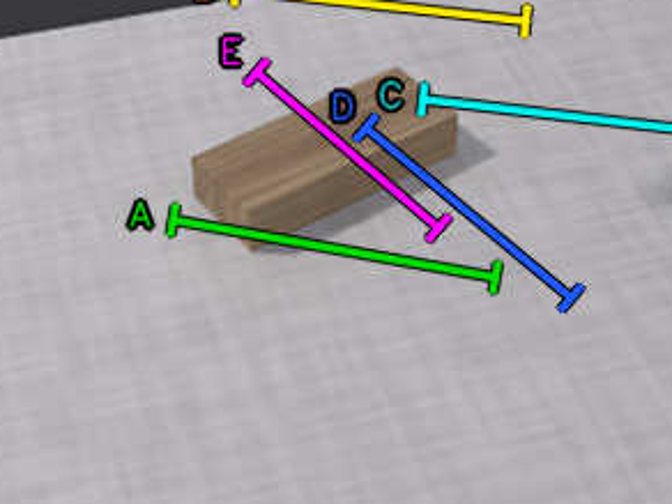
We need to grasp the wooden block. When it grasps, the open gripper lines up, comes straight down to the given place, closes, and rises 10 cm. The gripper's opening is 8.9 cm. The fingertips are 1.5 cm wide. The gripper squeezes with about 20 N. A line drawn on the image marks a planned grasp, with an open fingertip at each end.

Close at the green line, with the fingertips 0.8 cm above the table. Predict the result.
A finger catches its edge, and pushes it aside.
